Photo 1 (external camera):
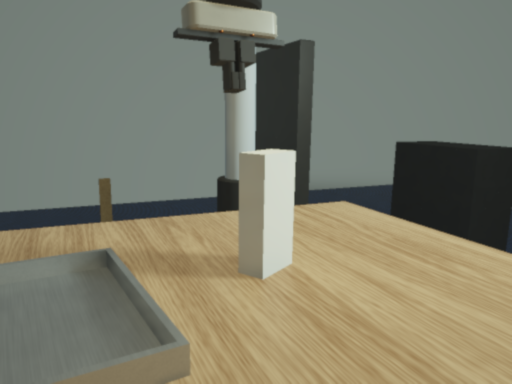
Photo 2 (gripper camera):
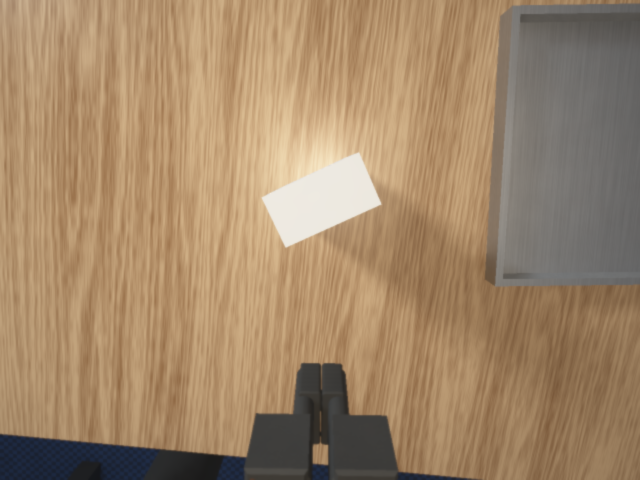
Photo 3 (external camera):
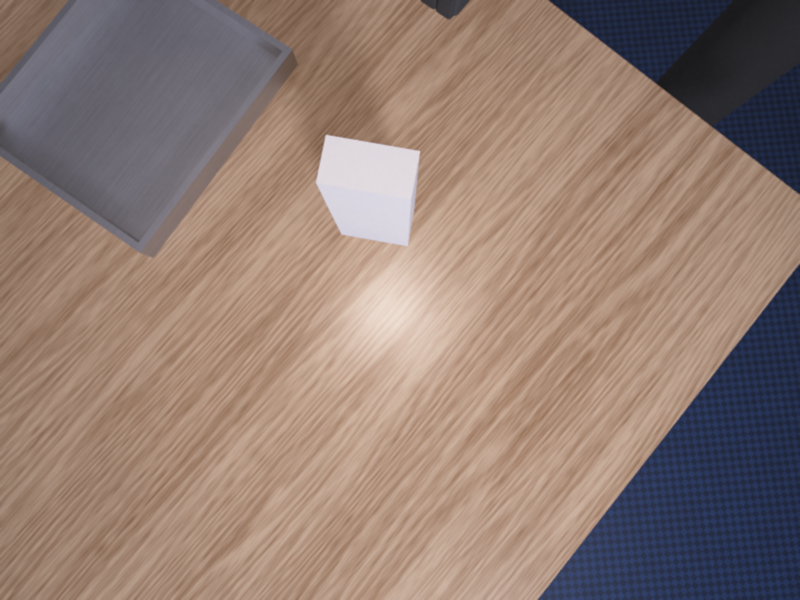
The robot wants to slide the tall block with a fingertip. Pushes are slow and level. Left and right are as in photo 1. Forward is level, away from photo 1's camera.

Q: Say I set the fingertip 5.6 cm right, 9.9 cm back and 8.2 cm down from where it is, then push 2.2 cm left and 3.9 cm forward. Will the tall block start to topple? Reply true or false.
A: true
